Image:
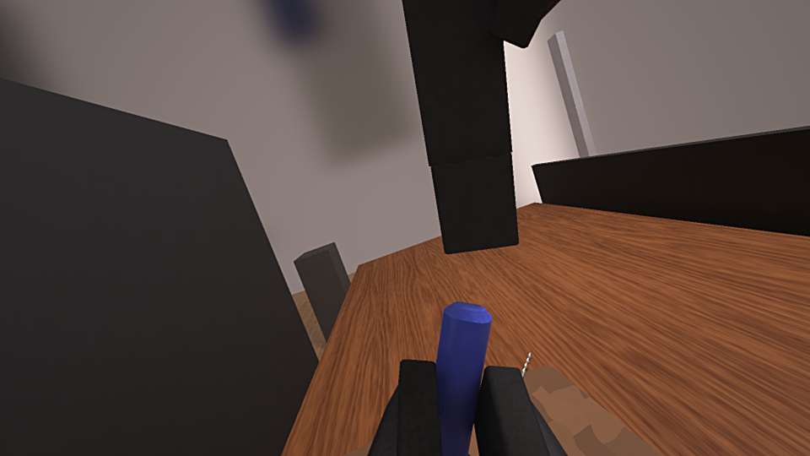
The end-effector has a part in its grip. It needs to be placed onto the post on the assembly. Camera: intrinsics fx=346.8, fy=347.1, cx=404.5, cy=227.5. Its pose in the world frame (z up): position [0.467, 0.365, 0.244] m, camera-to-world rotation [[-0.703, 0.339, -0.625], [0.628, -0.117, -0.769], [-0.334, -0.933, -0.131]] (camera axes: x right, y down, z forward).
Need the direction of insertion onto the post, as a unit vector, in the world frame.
[0.28, -0.34, -0.90]

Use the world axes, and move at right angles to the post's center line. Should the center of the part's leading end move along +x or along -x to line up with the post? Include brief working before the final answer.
Move right ≈ 0.4 mm, along [-0.49, 0.75, -0.44]
Move to the far side ≈ -12.2 mm, along [-0.82, -0.57, -0.05]
x: 0.4 × -0.49 + -12.2 × -0.82 = 9.8 mm
Answer: +x

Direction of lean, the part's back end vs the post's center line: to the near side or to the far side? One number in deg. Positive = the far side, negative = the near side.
-12

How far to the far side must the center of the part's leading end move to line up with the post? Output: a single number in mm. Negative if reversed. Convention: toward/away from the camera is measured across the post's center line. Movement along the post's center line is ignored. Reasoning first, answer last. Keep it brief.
Leading end at [478, 239], post at [468, 306]
Gap along the axis ≈ 14.5 mm
Pushed straight on, it lands at [470, 289]
Its miss has a component of 17.0 px to the far side
Scale that way ≈ 1.39 px/mm
Offset = 17.0 / 1.39 = 12.2 mm
Answer: -12.2

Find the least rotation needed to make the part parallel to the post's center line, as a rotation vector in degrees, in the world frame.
[-6, -17, 4]

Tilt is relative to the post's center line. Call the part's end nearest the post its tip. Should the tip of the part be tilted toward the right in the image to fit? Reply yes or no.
no

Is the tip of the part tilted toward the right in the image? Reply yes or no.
yes

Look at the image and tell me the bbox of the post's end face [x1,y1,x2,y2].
[452, 301, 485, 311]

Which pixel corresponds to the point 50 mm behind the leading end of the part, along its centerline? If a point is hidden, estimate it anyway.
[453, 34]

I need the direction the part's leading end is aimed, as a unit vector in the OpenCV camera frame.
[0.18, 0.93, 0.33]

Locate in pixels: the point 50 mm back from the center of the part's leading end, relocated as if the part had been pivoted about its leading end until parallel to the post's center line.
[510, 39]

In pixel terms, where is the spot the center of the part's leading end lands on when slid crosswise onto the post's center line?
[478, 249]

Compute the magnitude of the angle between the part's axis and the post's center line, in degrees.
19 degrees
